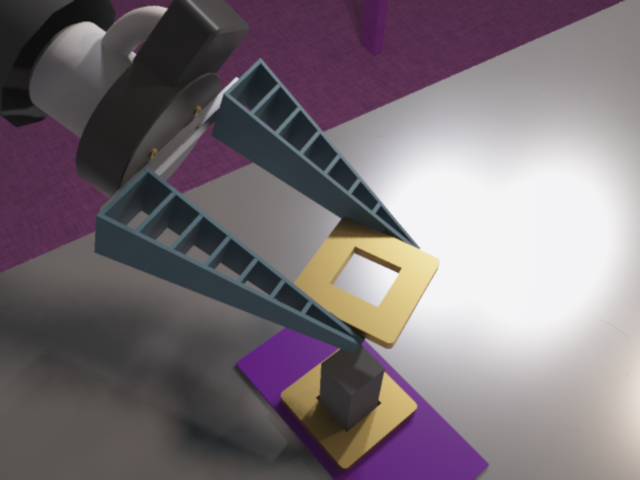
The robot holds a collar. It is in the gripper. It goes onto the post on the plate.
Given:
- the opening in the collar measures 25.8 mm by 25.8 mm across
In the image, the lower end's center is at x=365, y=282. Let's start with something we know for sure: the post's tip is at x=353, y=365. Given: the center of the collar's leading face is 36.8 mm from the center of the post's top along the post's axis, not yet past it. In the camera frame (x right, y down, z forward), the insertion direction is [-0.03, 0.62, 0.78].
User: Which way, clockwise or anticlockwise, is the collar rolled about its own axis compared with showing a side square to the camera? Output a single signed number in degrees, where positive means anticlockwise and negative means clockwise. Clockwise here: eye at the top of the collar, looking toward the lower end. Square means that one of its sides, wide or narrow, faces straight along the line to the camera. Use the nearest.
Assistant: -22

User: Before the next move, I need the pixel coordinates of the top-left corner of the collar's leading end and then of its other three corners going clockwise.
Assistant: x=343, y=222, x=439, y=266, x=390, y=351, x=287, y=299

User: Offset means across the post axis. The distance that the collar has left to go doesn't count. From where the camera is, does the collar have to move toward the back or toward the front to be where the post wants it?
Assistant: front

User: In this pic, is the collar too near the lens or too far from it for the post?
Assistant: Too far

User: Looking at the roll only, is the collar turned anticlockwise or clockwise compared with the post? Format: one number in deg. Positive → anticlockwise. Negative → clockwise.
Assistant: 20

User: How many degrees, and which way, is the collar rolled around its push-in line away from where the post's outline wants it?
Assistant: 20° counterclockwise.

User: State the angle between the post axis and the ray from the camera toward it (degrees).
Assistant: 28

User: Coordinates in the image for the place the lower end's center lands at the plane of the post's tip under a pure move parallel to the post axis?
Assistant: x=360, y=322
